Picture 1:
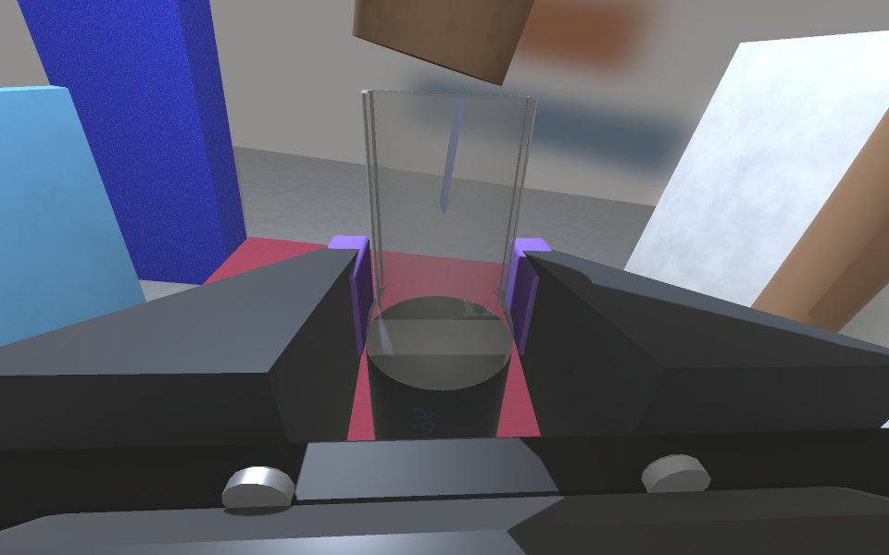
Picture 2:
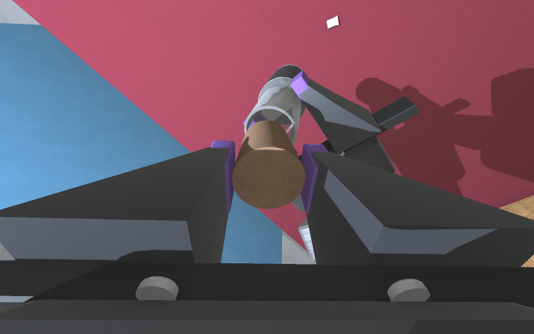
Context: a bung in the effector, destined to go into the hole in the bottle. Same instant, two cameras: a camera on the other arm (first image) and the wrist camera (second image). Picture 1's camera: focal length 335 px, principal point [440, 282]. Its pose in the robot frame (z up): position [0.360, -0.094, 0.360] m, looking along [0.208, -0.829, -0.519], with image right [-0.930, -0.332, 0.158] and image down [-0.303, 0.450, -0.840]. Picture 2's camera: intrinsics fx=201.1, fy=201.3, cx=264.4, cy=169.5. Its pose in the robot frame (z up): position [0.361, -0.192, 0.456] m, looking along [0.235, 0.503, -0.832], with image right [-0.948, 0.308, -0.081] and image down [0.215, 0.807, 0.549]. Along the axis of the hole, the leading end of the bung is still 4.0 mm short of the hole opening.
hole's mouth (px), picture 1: [449, 93]
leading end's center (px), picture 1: [429, 61]
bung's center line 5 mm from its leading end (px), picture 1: [438, 21]
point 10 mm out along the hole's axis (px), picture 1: [452, 15]
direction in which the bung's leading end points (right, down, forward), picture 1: [-0.28, 0.81, 0.51]
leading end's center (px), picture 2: [266, 142]
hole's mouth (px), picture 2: [269, 132]
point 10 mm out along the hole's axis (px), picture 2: [266, 141]
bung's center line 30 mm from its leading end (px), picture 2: [268, 170]
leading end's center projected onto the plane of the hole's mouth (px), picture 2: [267, 138]
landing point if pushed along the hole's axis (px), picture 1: [429, 92]
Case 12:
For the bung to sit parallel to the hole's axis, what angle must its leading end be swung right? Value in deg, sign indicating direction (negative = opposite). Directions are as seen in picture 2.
9
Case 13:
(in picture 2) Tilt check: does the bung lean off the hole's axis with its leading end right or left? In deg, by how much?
left, 9°
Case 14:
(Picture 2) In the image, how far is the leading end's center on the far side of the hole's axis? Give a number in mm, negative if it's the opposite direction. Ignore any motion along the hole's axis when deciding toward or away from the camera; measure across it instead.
3.8
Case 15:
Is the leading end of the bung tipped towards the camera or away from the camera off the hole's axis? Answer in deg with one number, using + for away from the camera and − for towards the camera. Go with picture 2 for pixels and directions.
11
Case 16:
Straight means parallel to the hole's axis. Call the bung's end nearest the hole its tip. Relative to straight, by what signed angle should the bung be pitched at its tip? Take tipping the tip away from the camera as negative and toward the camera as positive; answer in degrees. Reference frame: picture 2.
+11°
